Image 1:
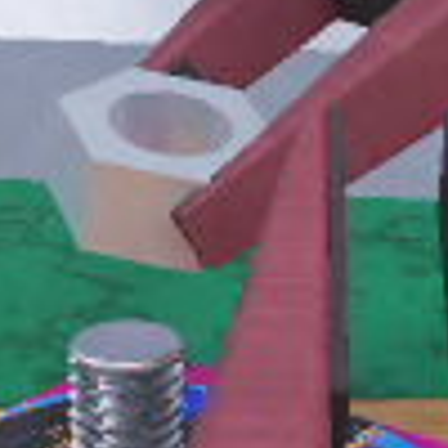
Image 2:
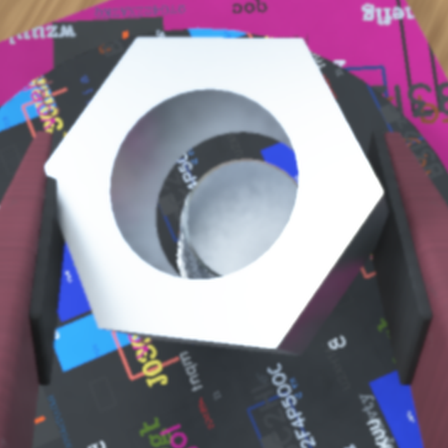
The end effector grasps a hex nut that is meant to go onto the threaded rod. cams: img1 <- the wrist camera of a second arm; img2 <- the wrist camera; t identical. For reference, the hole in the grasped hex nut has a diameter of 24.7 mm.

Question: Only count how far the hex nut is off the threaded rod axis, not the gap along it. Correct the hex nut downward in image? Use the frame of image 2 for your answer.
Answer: No
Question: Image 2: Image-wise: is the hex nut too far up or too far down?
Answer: Too far down
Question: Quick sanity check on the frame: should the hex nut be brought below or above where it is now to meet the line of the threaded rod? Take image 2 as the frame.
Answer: Above
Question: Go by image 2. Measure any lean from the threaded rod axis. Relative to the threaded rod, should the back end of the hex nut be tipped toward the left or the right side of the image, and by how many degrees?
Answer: Toward the right side, 16.9 degrees
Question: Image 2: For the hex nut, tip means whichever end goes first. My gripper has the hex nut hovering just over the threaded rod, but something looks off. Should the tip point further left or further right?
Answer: Further left.
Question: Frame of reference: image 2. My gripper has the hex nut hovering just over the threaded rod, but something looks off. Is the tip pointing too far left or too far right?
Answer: Too far right.
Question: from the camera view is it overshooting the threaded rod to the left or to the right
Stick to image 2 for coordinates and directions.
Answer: to the left
